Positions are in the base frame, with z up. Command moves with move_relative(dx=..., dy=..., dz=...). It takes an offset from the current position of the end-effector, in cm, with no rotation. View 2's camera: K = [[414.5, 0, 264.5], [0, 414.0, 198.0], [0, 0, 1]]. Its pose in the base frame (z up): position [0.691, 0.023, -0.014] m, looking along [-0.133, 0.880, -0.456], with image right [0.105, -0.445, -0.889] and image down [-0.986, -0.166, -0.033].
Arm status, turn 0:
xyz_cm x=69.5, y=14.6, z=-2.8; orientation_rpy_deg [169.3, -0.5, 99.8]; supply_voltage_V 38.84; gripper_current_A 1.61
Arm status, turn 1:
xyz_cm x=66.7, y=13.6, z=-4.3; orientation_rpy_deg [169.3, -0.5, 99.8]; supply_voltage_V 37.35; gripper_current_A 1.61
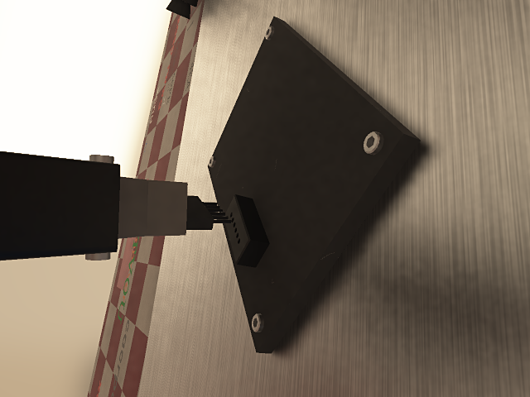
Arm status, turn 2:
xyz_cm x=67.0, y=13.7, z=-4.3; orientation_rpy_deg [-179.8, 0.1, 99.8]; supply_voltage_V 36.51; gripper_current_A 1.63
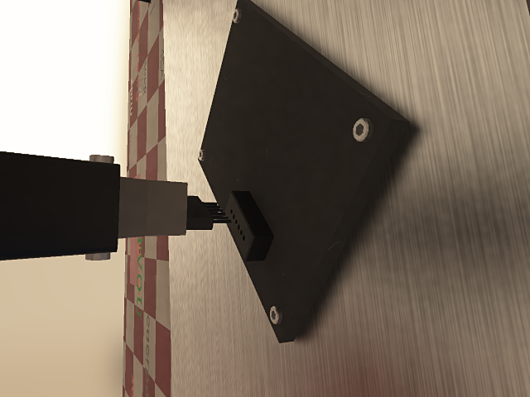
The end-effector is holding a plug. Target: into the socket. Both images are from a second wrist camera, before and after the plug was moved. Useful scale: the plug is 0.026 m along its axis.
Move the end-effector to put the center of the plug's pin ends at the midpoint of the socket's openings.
move_relative(dx=-0.4, dy=0.1, dz=-0.5)
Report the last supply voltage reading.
36.51 V
